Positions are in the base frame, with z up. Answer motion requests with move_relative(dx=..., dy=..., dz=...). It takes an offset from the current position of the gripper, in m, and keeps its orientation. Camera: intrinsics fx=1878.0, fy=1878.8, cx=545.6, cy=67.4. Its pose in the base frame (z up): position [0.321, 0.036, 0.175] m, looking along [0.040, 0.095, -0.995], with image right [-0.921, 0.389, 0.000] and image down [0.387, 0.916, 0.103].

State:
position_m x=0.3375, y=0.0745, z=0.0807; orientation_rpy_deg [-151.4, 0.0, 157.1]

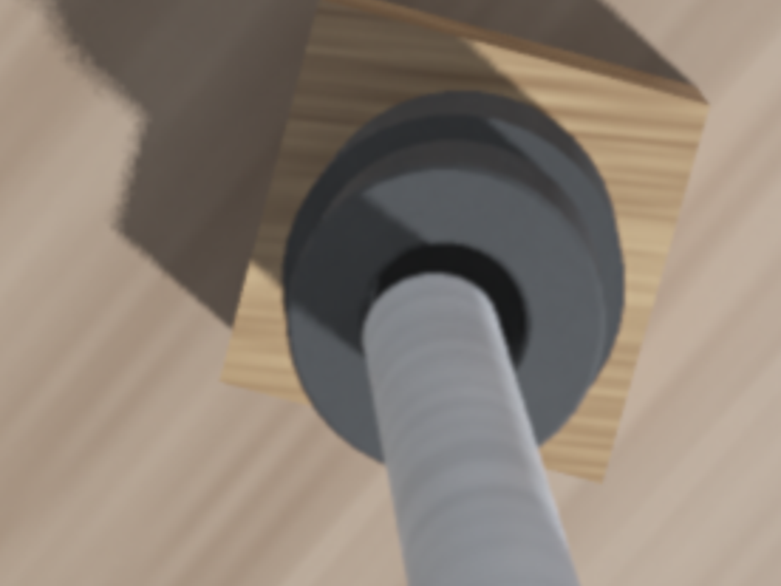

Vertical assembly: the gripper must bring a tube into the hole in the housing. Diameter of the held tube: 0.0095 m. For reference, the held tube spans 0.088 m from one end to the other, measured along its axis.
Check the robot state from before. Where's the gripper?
x=0.3375, y=0.0745, z=0.0807
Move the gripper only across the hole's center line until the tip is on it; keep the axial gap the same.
move_relative(dx=-0.0010, dy=0.0000, dz=0.0000)
